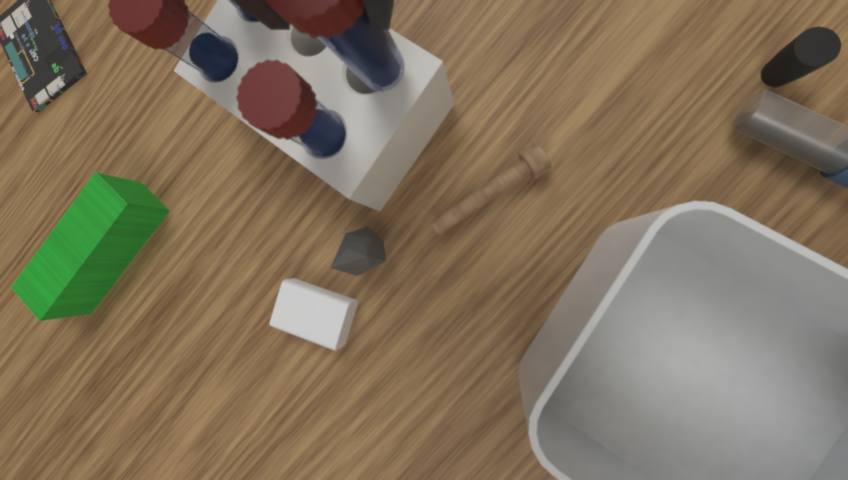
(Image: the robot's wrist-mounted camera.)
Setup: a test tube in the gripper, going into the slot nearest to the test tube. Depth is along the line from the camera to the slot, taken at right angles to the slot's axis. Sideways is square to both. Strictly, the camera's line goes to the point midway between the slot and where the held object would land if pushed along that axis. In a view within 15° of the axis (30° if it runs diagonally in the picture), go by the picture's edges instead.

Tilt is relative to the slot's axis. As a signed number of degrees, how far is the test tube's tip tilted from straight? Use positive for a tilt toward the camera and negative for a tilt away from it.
-10.1°

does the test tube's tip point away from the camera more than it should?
yes

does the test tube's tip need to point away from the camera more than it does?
no

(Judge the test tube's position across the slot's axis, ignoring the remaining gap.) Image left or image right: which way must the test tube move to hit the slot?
Image left

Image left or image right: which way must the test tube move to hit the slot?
Image left

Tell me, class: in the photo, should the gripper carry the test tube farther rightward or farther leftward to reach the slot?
It should carry it farther leftward.

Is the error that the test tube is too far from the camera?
No

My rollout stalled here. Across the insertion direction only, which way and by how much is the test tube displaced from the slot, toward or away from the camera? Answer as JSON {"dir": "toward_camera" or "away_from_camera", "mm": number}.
{"dir": "toward_camera", "mm": 7.6}
